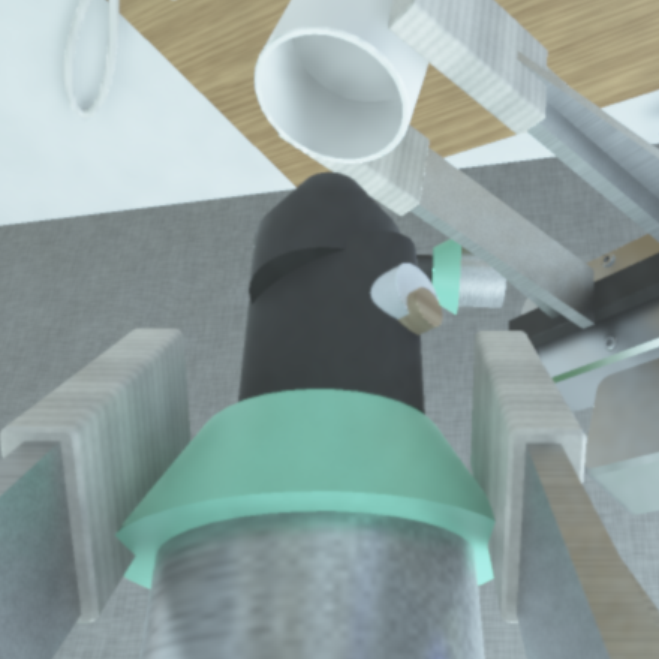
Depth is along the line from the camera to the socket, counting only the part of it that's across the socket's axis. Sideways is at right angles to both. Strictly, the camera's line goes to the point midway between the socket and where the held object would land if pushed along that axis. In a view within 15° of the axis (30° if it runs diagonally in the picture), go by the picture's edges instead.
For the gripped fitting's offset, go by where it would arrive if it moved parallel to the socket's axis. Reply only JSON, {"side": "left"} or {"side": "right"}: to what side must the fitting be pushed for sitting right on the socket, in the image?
{"side": "left"}

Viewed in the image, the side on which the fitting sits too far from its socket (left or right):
Right

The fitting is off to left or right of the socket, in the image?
Right

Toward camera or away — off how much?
1.1 mm away from the camera.

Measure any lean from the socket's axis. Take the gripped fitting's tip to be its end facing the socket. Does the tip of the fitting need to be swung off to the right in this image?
Yes.

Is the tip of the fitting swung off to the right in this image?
No.
